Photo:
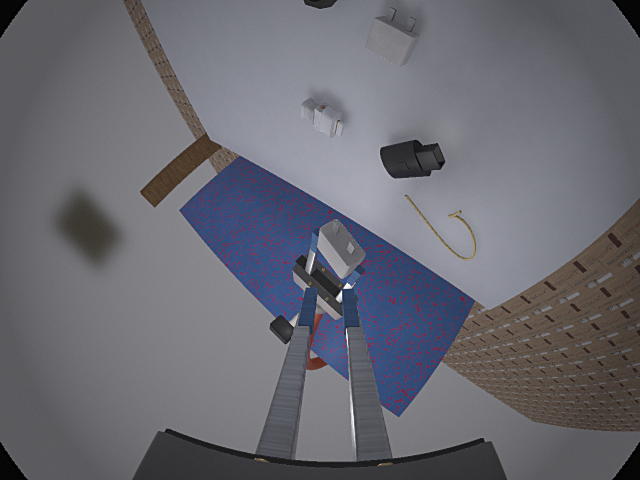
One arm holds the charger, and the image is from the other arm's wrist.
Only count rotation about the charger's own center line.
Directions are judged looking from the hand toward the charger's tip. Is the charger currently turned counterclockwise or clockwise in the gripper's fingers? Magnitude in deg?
Counterclockwise, 11.7°
